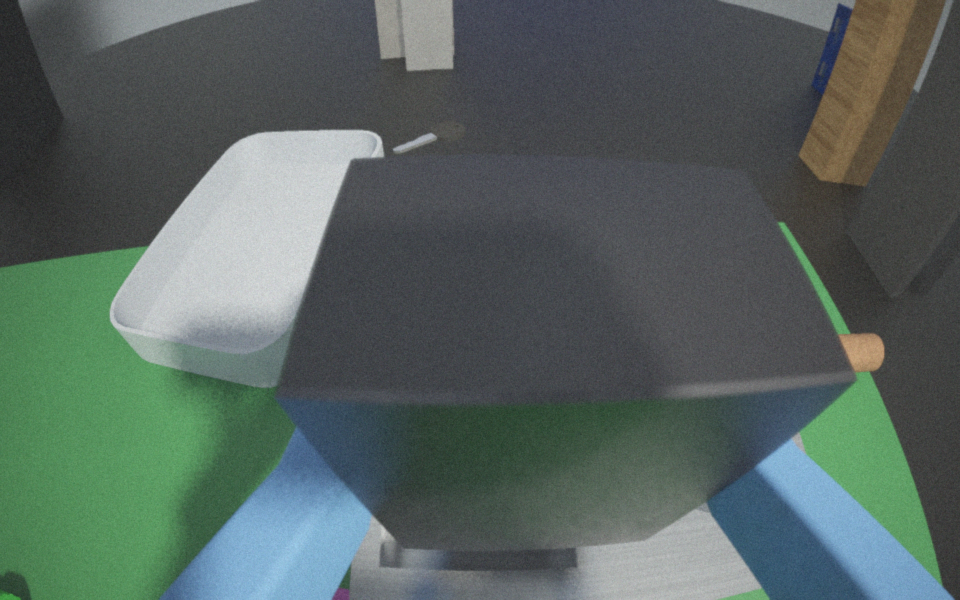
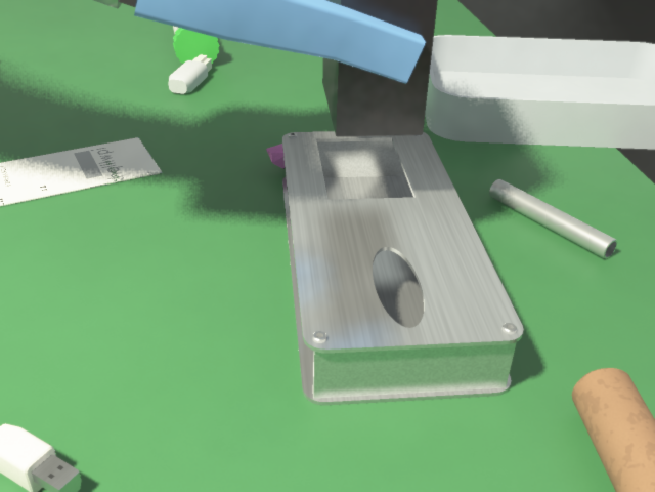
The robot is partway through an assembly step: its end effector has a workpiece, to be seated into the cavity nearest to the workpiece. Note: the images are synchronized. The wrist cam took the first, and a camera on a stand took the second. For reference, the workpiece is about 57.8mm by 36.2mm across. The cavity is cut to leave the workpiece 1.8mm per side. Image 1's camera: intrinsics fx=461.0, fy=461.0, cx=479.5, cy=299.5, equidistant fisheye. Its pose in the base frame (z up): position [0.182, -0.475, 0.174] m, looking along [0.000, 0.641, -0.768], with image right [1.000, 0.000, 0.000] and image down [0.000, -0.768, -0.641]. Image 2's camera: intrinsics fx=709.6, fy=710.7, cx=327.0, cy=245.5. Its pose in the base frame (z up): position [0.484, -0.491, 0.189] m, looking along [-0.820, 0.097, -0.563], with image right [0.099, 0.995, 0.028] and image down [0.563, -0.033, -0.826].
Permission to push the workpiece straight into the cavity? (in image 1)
No. Shift the workpiece 11.6 mm left. Then guide it straight in.

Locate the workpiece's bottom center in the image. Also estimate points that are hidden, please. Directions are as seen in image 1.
[524, 480]

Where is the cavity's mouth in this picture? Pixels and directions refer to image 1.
[478, 510]

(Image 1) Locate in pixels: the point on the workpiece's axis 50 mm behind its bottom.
[550, 384]

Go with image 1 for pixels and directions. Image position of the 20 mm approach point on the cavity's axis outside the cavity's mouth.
[477, 494]

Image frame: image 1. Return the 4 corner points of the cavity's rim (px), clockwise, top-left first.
[388, 452], [568, 452], [577, 567], [378, 566]

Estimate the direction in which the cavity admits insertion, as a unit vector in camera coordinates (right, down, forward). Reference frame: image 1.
[0.00, 0.64, 0.77]

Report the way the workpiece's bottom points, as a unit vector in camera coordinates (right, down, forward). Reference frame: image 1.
[0.00, 0.64, 0.77]

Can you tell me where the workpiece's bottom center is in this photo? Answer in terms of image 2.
[369, 108]

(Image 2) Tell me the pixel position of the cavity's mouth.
[362, 166]

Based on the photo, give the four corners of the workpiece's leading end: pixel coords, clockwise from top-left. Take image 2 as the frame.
[324, 85], [396, 84], [420, 135], [337, 136]

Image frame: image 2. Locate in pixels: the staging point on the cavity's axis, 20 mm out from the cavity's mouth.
[364, 128]

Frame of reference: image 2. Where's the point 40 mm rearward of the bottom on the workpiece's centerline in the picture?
[374, 17]

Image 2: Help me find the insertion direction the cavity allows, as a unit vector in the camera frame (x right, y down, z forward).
[-0.03, 0.83, 0.56]

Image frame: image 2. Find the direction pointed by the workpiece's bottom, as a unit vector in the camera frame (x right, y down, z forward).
[-0.03, 0.83, 0.56]

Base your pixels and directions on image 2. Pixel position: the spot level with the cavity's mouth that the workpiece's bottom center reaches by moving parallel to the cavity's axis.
[364, 177]

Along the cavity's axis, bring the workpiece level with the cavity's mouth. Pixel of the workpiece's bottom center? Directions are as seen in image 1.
[514, 512]
